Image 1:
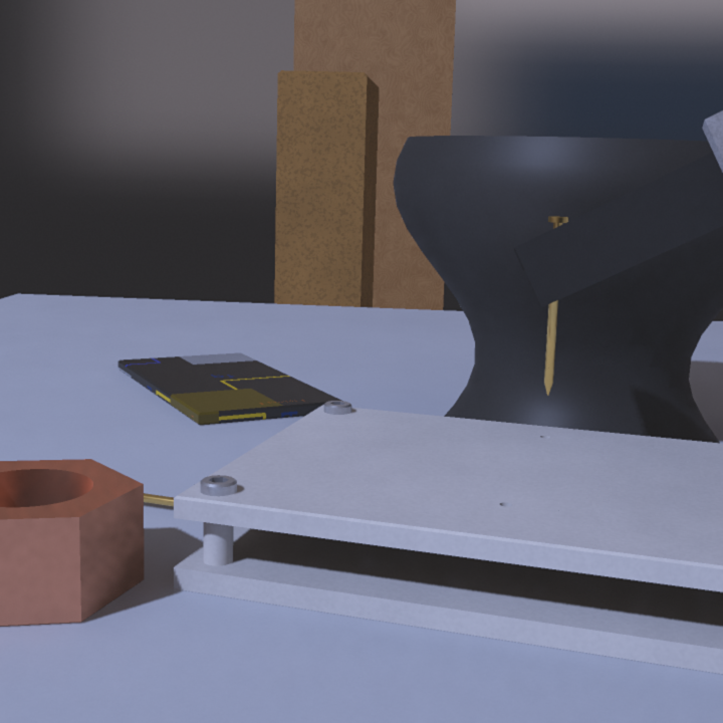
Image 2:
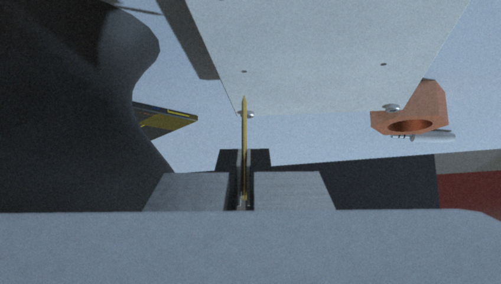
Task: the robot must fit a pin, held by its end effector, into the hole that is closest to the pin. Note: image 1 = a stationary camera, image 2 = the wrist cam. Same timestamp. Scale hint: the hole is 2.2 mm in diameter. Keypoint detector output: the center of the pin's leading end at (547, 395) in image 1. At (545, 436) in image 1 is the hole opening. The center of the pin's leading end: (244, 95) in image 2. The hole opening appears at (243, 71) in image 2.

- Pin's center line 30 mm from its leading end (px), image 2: (244, 181)
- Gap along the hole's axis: 8.8 mm
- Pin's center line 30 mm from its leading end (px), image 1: (556, 247)
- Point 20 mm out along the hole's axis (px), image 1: (551, 340)
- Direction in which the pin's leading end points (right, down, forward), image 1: [-0.03, 0.98, 0.18]
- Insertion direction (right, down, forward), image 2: [-0.01, -0.97, 0.25]
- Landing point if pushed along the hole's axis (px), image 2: (243, 71)
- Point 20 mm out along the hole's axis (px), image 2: (244, 126)
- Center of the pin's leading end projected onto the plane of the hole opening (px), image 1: (545, 436)

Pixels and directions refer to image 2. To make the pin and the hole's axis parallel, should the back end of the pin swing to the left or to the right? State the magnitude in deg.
0 degrees
